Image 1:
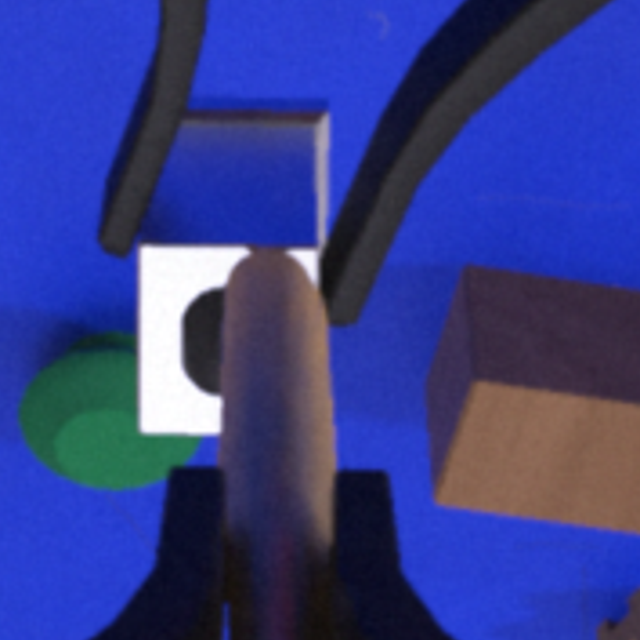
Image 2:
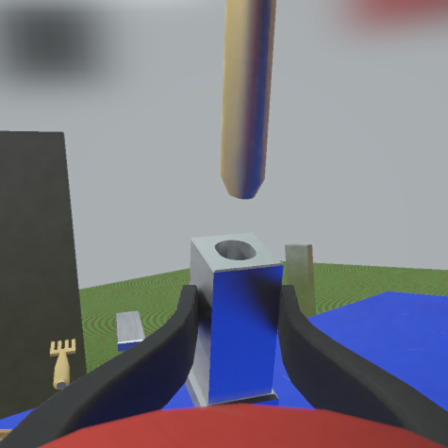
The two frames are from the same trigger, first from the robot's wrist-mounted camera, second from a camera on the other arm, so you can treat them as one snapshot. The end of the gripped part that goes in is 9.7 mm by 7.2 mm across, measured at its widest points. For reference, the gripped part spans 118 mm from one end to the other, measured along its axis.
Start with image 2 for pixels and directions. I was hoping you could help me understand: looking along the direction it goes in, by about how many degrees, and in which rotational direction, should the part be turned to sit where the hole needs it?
26° clockwise
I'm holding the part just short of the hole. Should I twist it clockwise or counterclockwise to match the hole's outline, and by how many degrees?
Clockwise, 26 degrees.
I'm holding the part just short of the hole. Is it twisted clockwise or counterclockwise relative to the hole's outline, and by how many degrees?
Counterclockwise, 26 degrees.
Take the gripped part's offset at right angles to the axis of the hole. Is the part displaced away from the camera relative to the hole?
No
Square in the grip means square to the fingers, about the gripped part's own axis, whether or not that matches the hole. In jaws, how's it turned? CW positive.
-26°
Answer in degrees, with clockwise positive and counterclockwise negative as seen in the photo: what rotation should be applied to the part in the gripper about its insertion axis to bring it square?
+26°
